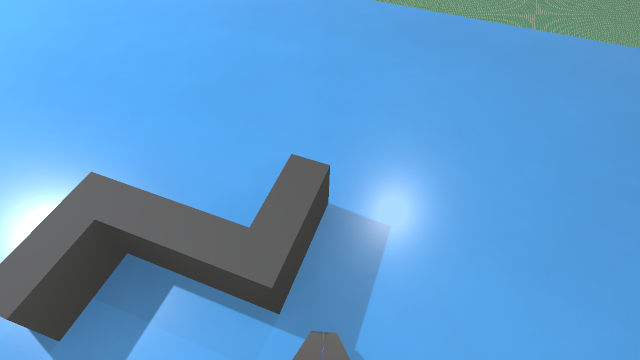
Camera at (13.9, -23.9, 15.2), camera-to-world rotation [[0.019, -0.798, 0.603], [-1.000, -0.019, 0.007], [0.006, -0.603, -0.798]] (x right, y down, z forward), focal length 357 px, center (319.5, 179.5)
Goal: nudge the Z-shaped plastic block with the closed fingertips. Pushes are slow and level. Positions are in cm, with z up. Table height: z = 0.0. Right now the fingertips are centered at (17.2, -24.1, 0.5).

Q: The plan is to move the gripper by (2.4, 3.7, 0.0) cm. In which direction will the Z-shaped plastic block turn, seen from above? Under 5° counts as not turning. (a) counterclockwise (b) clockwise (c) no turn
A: c

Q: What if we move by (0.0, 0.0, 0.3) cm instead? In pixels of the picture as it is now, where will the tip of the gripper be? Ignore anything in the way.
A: (323, 338)

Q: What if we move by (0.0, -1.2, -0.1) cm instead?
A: (355, 341)
